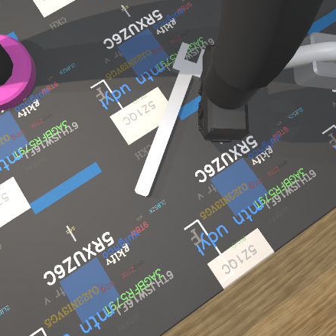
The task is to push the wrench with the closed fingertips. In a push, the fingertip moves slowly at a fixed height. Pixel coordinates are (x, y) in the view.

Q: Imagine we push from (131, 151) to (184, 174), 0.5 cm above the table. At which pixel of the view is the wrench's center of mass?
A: (171, 111)

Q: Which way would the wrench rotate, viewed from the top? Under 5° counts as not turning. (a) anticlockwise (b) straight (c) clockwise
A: a
